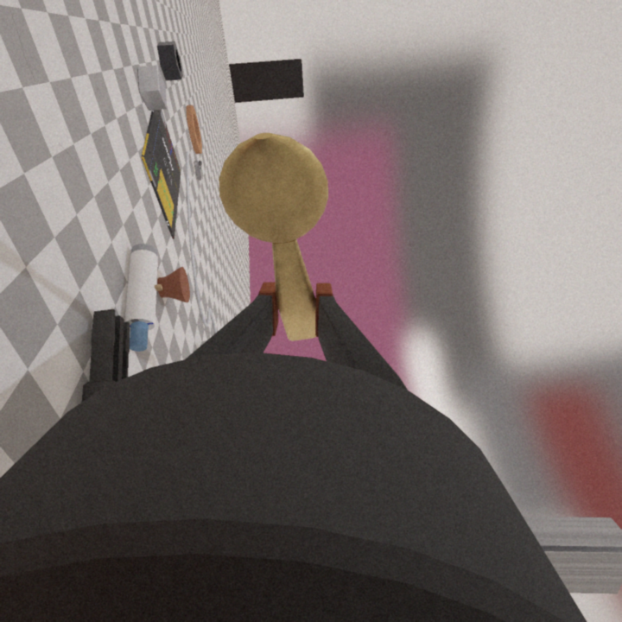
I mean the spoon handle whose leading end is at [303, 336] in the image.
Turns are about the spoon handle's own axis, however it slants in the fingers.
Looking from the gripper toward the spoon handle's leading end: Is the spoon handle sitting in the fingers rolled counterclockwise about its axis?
Yes
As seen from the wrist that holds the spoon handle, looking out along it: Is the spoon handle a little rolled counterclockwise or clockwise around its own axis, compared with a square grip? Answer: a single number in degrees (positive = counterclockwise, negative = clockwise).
9
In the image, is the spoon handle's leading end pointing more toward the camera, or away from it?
Away
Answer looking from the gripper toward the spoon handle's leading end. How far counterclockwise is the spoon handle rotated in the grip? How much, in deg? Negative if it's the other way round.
9
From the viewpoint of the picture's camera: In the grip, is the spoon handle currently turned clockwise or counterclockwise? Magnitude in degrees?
9 deg counterclockwise
